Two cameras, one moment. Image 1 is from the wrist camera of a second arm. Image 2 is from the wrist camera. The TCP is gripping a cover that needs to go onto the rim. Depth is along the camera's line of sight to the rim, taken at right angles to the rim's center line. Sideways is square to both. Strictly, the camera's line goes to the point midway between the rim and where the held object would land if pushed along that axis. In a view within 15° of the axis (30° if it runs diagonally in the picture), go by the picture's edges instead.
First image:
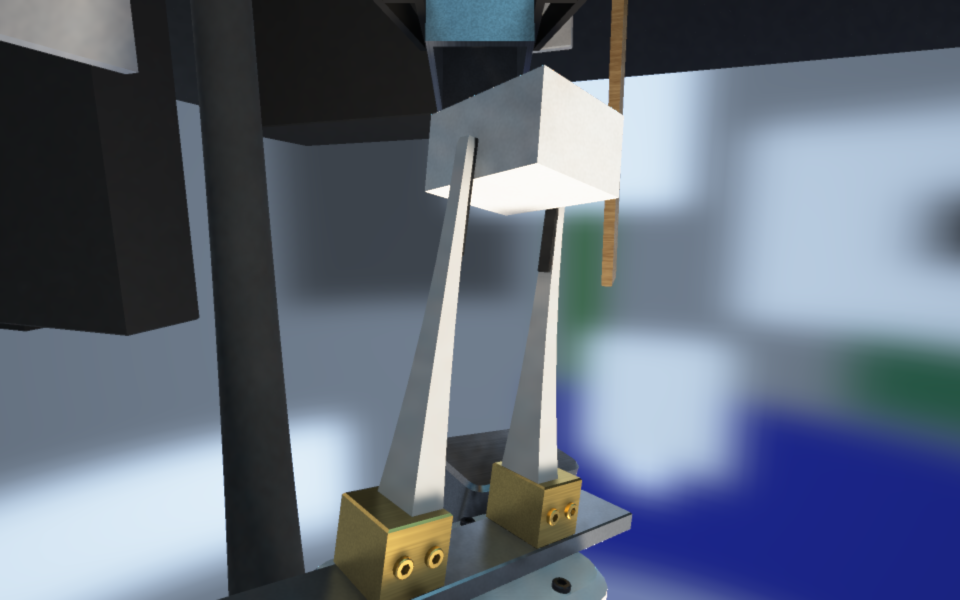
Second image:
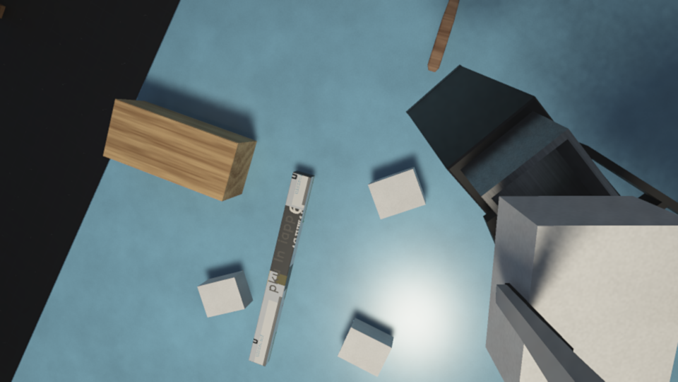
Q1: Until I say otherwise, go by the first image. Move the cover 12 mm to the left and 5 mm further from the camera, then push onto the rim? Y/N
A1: No. Tilt the cover's rear end 5 degrees to the right and 4 degrees nearer to the camera, pivoting on its leading end. Roll it 43 degrees anticlockwise, as seen from its rear end. Then make that move, and slide it straight on.
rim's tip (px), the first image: [480, 82]
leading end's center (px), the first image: [524, 114]
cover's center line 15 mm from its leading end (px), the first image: [520, 171]
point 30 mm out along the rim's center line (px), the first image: [480, 188]
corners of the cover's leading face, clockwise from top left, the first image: [431, 113], [544, 63], [624, 114], [511, 148]
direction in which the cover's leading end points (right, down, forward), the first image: [0.08, -1.00, 0.05]
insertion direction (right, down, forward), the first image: [0.00, -0.99, 0.12]
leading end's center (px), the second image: [555, 274]
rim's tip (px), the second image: [561, 210]
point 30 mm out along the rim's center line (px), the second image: [631, 271]
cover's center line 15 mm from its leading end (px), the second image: [588, 304]
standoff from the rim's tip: 12 mm
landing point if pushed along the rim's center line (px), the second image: [535, 250]
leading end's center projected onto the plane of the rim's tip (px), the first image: [523, 71]
